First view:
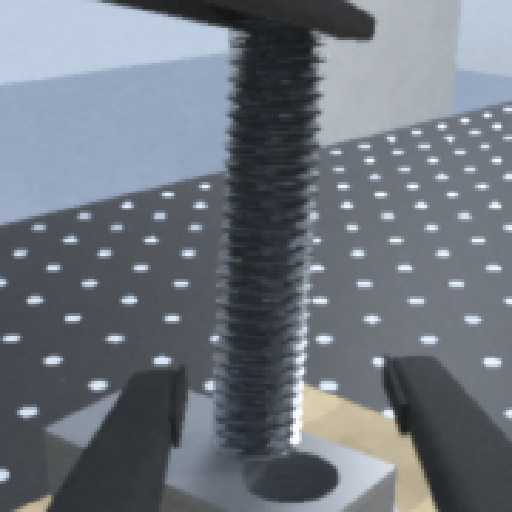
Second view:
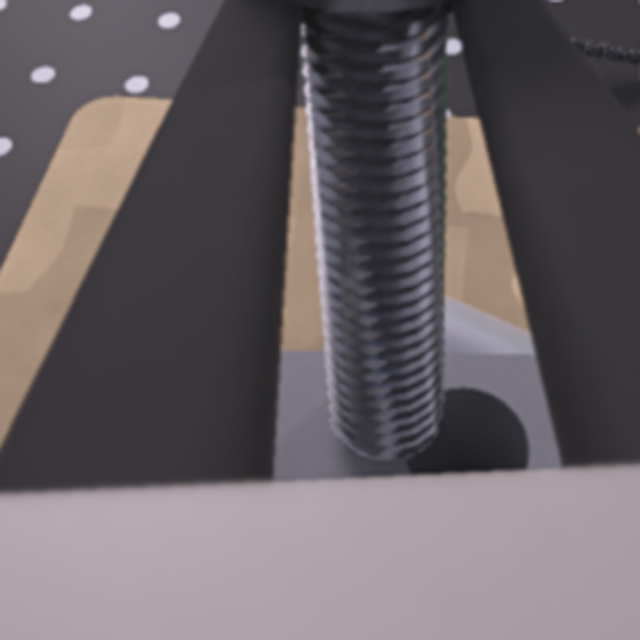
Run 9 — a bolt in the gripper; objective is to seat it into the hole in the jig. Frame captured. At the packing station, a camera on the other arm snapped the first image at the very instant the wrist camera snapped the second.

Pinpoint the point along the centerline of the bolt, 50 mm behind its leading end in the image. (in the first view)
(267, 224)
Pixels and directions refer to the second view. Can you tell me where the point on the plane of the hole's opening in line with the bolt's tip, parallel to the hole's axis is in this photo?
(386, 417)
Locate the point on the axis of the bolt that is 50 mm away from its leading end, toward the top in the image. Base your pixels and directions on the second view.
(379, 200)
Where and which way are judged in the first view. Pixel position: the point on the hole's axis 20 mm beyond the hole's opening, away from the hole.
(291, 393)
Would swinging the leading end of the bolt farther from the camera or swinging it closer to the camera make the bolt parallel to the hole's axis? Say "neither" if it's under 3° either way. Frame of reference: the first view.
Farther
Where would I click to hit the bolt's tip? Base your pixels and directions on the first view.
(254, 444)
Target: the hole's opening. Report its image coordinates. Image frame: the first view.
(290, 476)
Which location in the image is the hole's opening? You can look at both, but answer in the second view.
(465, 444)
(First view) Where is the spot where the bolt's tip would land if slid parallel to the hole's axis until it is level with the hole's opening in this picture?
(254, 448)
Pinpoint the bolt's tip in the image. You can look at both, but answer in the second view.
(386, 413)
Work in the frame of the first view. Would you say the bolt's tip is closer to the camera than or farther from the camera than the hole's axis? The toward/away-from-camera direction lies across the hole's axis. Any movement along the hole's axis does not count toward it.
Farther
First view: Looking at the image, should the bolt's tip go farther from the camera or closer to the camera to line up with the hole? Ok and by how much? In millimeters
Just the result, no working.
Closer, 11.9 mm
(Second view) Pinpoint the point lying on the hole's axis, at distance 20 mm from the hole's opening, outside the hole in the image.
(468, 377)
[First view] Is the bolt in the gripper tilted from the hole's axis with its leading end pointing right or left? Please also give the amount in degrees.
Left, 3°
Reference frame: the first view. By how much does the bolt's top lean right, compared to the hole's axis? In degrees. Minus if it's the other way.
+3
